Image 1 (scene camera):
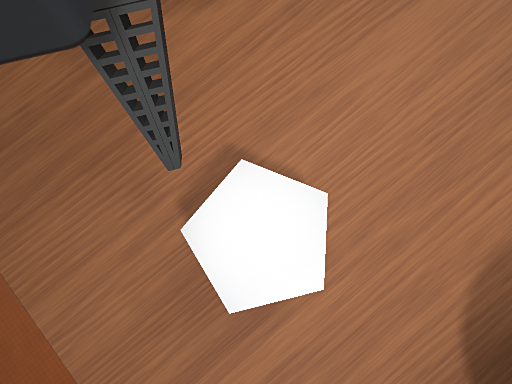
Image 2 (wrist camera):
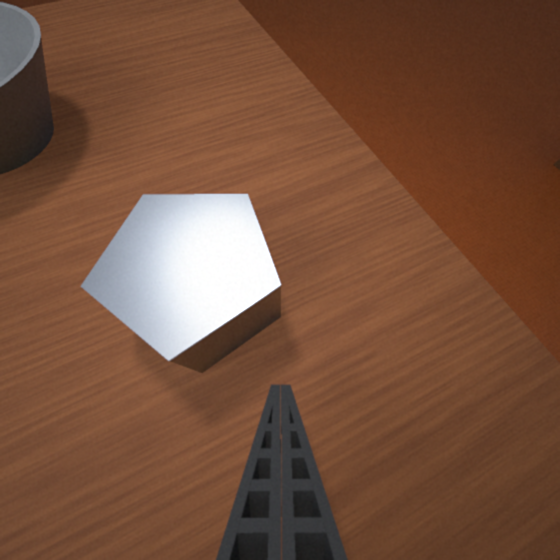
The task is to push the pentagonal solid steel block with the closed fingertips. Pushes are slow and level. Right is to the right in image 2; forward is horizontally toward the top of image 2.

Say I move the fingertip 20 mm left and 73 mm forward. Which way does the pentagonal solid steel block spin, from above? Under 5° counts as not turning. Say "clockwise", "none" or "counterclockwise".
counterclockwise
